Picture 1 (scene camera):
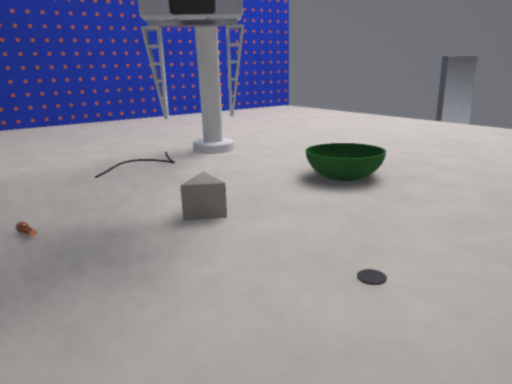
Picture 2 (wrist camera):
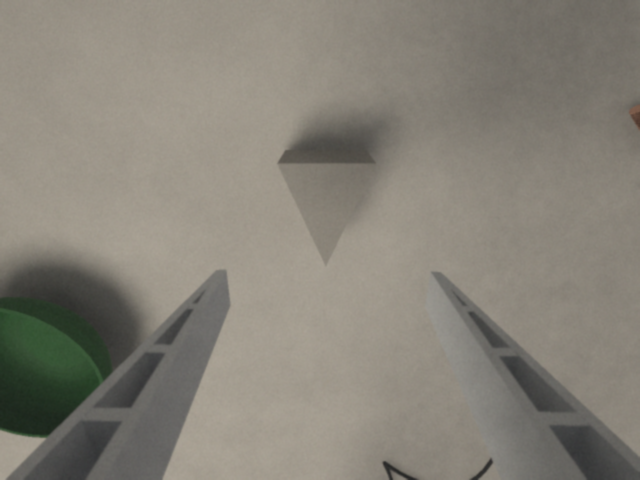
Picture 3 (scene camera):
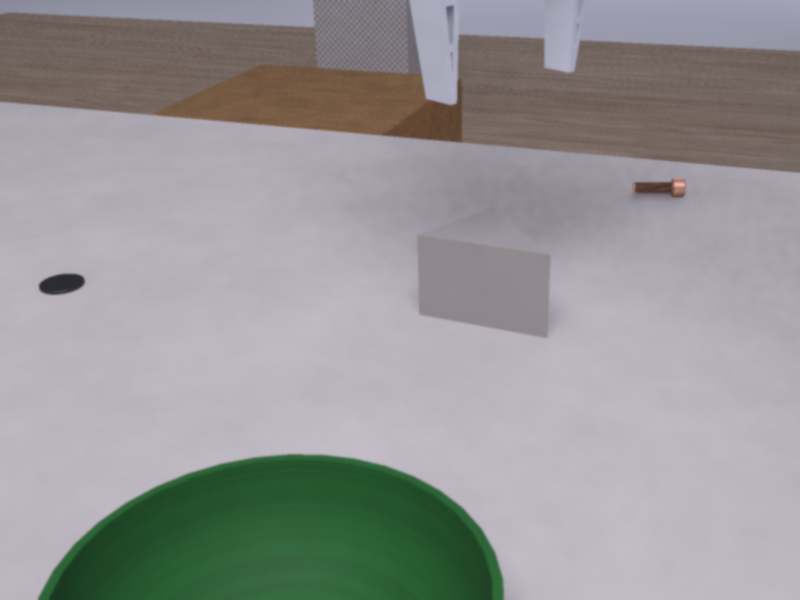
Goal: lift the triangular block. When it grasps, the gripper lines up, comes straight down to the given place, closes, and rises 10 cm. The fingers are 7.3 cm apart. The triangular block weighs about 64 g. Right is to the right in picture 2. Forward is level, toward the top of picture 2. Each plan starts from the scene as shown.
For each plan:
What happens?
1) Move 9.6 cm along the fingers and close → It's held firmly, and lifts cleanly.
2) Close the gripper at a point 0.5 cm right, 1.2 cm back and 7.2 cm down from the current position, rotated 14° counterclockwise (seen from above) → The fingers miss it, and close on air.
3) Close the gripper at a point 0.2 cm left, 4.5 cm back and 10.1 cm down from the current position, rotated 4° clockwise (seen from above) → The fingers miss it, and close on air.
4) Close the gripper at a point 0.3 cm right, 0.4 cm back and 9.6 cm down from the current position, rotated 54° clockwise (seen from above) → A finger hits the triangular block on the way in.
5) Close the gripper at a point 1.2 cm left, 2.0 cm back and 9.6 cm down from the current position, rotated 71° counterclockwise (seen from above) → A finger hits the triangular block on the way in.
